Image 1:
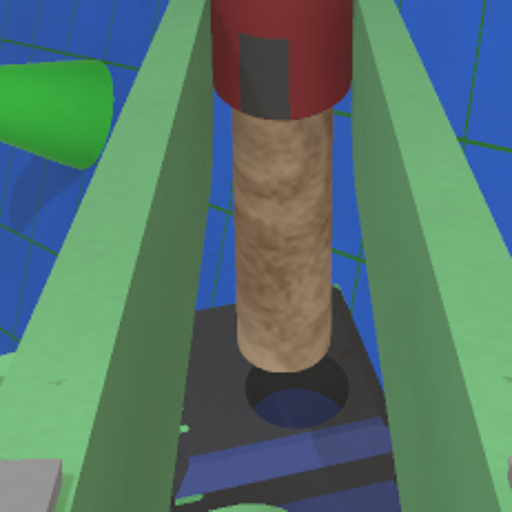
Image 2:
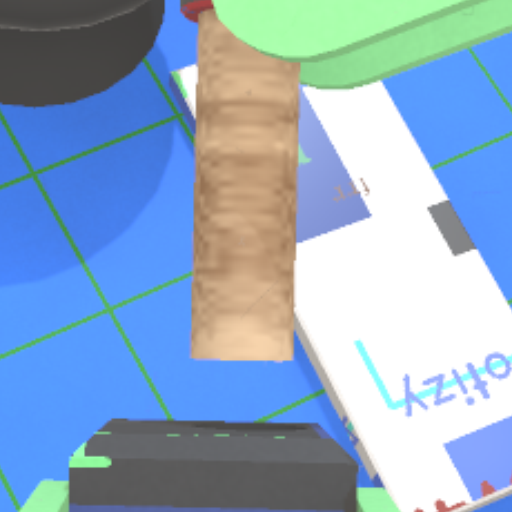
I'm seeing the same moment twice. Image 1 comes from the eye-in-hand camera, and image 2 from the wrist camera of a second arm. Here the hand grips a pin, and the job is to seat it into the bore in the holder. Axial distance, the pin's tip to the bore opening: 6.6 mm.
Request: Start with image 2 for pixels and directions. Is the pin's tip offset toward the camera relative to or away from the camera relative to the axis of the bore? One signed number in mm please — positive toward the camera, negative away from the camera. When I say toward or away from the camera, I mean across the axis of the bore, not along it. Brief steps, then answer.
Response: Image 2: tip at [241, 359], bore at [249, 426]
Image 1: tip at [284, 337], bore at [296, 387]
Let g be the gap along the axis, d the offset away from image 2's camera, and s the offset to the right in image 2
s ≈ -0.9 mm
In image 2 it looks 6.5 mm out along the axis: 1.0 g + 0.07 d = 6.5
In image 1 it looks -1.4 mm across the axis (right is positive): 0.97 d + 0.24 s = -1.4
Solving: g = 6.6 mm, d = -1.2 mm
Answer: 1.2

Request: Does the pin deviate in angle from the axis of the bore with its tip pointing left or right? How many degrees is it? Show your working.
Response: Tip at [241, 359]
20 mm back along its center line: [246, 153]
If it were straight, that would be at [246, 153]
The difference has a component of 0.0 px right
At about 10.32 px/mm, that's 0.0 / 10.32 = 0.0 mm
Its tail end leans asin(0.0 / 20) = 0° that way
Answer: 0 degrees
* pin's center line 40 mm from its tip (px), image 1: [281, 21]
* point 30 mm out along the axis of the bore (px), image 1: [296, 165]
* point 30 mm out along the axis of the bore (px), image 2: [256, 119]
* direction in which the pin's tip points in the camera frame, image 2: [-0.02, 1.00, 0.02]
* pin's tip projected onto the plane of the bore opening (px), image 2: [240, 427]
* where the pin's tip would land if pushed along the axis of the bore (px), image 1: [284, 382]

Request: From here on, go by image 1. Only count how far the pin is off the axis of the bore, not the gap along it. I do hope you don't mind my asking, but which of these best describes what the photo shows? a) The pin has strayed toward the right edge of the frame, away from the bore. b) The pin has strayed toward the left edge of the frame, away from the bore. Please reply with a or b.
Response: b
